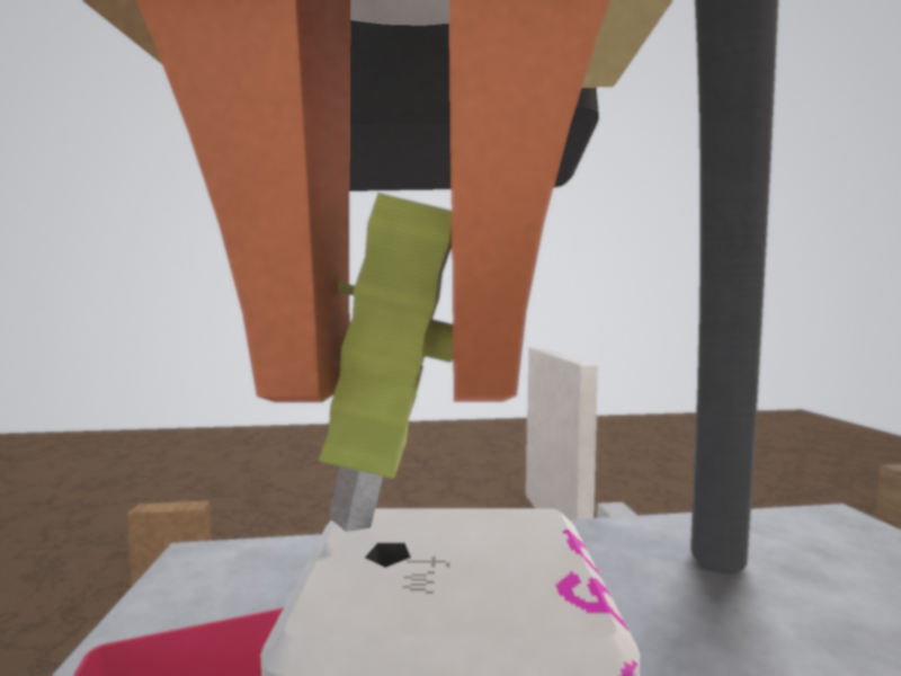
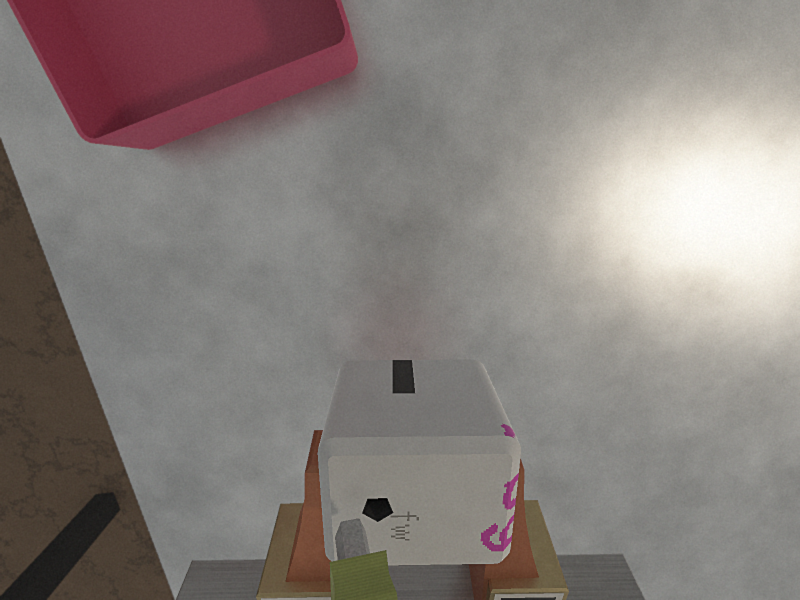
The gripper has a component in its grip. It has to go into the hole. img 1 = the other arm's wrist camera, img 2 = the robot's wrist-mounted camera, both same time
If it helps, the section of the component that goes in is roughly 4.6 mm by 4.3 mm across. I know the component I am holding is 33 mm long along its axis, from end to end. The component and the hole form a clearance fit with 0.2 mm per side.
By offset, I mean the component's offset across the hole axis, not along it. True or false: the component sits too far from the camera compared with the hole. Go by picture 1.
True
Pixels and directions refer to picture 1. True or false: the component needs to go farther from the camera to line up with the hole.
False
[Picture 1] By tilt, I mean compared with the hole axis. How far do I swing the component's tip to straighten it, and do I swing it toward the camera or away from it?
5°, toward the camera
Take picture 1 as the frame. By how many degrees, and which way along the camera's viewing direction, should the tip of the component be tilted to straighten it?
5° toward the camera
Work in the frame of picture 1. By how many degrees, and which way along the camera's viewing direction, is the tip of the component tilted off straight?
5° away from the camera
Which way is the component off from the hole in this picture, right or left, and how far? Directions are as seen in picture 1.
Left, 3.8 mm
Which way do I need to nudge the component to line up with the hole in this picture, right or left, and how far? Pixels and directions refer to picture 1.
Right, 3.8 mm
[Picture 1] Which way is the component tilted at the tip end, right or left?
Left
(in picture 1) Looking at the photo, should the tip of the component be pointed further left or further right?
It should be pointed further right.
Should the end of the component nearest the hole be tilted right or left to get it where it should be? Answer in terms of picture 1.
right
